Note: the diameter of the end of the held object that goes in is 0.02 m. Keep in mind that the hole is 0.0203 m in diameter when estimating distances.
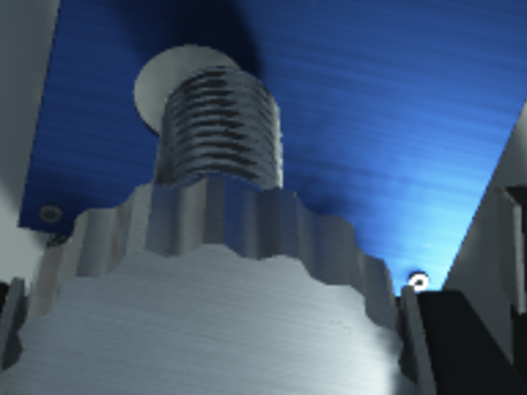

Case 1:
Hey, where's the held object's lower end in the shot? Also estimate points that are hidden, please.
[220, 115]
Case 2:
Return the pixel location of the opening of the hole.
[191, 97]
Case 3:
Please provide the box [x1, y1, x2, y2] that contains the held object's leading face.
[167, 68, 273, 160]
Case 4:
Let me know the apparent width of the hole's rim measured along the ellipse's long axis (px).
117 px
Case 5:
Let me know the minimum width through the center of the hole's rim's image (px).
100 px
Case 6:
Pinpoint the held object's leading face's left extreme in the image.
[167, 115]
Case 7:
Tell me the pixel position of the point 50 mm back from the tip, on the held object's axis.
[213, 304]
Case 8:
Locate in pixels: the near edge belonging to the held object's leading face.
[220, 67]
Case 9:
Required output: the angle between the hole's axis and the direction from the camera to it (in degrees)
30.2°
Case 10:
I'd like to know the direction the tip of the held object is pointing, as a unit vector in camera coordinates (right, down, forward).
[0.02, -0.50, 0.86]
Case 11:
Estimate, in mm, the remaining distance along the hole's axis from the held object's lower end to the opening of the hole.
5.2 mm
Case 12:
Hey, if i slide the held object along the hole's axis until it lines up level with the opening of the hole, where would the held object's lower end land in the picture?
[220, 99]
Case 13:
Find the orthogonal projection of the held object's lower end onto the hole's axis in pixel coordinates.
[191, 113]
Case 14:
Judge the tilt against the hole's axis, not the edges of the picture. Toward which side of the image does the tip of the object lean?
Right
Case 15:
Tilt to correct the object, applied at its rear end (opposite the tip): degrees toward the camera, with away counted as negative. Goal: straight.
-1.6°
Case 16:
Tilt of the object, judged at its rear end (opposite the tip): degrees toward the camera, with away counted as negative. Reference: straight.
1.6°
